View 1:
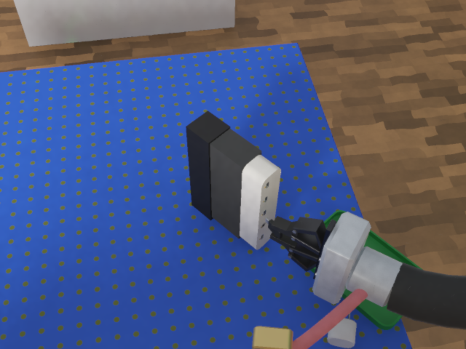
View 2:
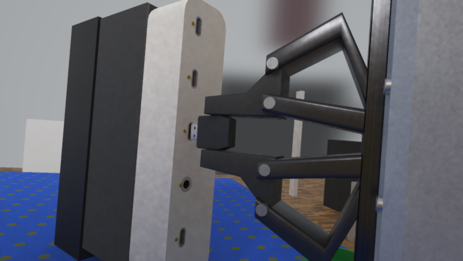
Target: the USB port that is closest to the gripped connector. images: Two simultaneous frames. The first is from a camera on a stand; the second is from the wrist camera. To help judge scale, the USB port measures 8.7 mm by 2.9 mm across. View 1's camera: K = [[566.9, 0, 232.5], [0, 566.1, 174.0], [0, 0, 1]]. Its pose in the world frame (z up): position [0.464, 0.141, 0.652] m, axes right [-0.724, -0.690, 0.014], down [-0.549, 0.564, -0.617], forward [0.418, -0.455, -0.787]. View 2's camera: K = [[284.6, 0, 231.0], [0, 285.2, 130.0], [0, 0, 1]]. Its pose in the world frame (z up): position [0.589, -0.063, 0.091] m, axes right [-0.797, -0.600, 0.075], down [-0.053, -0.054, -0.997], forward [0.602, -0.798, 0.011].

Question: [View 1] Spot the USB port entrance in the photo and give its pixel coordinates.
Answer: [264, 212]

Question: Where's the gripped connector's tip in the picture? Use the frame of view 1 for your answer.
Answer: [266, 219]

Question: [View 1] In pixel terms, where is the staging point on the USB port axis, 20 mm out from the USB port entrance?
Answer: [277, 222]

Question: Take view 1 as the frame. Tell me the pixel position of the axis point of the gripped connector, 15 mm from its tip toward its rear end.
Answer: [274, 227]

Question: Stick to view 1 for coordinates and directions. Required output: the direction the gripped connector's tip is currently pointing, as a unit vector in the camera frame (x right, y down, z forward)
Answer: [-0.59, -0.62, 0.52]

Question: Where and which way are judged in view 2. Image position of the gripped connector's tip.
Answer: [192, 131]

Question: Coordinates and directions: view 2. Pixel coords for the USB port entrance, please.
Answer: [190, 131]

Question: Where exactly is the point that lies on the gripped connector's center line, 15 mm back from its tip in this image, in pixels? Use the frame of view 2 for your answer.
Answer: [212, 132]

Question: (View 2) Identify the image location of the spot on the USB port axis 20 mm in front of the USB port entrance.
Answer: [220, 133]

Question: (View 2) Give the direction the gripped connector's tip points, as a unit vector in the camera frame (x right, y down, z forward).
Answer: [-0.68, -0.01, 0.73]

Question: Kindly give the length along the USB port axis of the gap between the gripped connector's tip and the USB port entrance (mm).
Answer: 7.6

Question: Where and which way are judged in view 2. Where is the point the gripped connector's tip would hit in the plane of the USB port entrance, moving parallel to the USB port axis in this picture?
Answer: [181, 131]

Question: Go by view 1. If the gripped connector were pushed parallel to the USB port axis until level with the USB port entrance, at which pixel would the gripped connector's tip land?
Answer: [261, 215]

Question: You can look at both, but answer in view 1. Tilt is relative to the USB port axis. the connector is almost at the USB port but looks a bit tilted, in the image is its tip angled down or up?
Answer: its tip is angled up.

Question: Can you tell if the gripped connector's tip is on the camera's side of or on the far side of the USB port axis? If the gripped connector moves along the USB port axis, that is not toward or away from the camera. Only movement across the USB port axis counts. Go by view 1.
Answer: Camera's side

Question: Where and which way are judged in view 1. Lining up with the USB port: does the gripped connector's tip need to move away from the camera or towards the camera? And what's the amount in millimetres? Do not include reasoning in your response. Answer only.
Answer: 2.8 mm away

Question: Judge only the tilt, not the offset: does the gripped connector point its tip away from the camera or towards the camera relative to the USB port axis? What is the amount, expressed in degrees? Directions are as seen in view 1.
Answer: 7° away

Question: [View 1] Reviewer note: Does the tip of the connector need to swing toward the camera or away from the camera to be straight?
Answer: The tip needs to swing 7° toward the camera.

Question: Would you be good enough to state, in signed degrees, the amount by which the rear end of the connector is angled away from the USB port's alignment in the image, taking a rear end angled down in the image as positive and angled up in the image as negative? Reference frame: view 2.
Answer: -2°

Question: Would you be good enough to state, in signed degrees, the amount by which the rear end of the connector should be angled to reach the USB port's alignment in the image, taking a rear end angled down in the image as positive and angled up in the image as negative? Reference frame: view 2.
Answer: +2°
